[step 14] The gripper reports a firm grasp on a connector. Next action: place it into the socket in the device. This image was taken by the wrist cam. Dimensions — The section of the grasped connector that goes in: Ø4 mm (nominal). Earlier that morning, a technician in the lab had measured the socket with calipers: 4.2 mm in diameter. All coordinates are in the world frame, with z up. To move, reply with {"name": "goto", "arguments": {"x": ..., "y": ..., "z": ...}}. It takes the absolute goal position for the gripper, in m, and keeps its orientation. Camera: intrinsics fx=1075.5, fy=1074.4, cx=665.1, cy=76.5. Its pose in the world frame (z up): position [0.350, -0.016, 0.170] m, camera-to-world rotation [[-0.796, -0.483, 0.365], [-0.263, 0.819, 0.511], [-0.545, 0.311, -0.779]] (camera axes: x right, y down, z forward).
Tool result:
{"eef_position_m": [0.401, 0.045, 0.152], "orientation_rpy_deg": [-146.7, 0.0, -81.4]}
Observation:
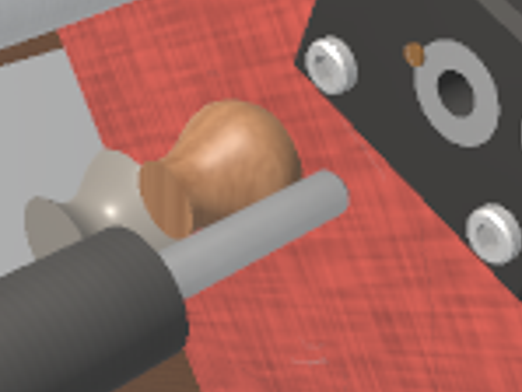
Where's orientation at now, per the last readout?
[-146.7, 0.0, -81.4]
